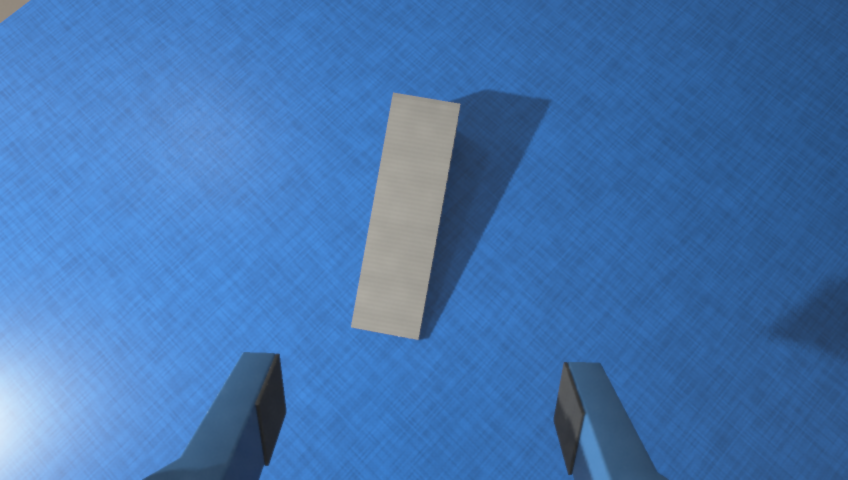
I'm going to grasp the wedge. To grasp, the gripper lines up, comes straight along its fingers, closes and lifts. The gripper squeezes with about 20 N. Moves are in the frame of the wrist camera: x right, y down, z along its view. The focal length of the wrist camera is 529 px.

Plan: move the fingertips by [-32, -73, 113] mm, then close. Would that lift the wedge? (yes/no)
no

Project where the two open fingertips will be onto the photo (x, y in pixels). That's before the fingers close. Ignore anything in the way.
[279, 162] and [430, 167]

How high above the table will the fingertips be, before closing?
10 mm
